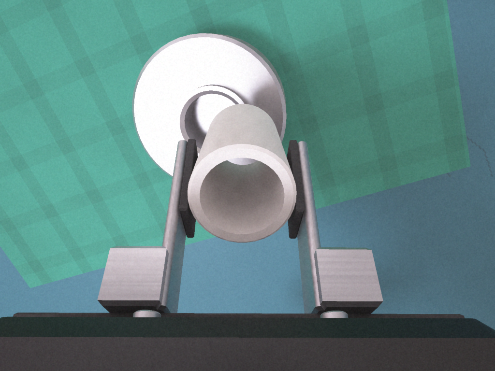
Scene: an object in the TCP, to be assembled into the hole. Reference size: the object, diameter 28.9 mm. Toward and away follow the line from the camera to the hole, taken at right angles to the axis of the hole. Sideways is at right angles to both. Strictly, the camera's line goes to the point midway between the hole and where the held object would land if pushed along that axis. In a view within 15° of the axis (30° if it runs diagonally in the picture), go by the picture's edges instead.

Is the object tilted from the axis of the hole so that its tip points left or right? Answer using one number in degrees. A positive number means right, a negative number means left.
-5

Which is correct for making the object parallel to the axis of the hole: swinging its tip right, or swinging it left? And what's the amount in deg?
right, 5 degrees

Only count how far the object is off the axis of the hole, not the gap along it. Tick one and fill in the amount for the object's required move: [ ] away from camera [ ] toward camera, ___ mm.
Away from camera, 10.8 mm

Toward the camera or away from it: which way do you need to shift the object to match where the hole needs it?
Away

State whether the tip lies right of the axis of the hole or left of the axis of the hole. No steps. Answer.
right
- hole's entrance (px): (213, 125)
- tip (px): (242, 139)
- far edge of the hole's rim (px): (199, 149)
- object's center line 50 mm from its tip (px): (242, 188)
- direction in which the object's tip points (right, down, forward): [-0.01, -0.40, 0.92]
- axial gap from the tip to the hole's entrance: 30.4 mm
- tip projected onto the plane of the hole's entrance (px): (249, 122)
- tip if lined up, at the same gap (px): (199, 142)
